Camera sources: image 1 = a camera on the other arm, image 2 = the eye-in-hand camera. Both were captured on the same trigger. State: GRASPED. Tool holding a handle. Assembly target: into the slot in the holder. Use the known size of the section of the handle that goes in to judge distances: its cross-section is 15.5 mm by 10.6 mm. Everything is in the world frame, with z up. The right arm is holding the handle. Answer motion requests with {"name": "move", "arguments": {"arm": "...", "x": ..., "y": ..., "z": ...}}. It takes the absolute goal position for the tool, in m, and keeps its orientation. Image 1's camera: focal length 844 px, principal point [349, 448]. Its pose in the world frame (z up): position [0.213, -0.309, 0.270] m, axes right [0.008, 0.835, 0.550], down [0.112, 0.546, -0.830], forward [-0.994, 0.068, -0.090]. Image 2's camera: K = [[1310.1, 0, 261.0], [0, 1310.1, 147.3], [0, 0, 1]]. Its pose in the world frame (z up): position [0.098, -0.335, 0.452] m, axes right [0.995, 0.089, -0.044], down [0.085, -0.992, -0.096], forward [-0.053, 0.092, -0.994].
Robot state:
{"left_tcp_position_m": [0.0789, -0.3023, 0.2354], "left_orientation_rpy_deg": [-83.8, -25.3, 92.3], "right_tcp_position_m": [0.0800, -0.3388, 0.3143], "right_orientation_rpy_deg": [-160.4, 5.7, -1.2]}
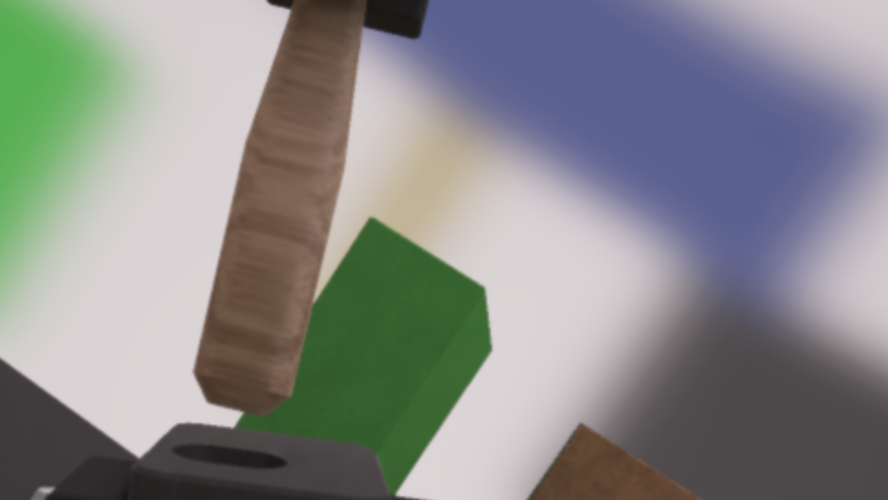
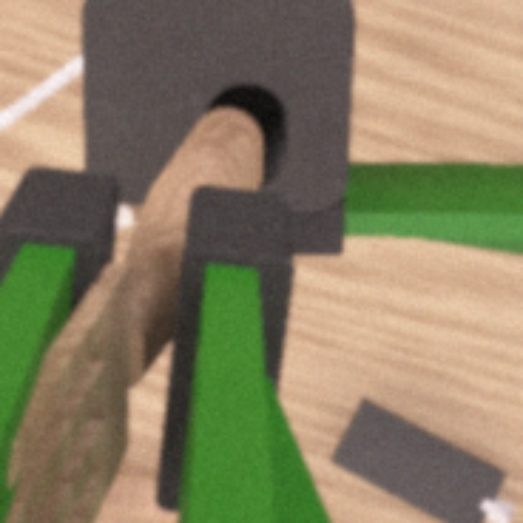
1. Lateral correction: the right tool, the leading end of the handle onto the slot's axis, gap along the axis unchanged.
{"name": "move", "arguments": {"arm": "right", "x": 0.0823, "y": -0.3385, "z": 0.3142}}
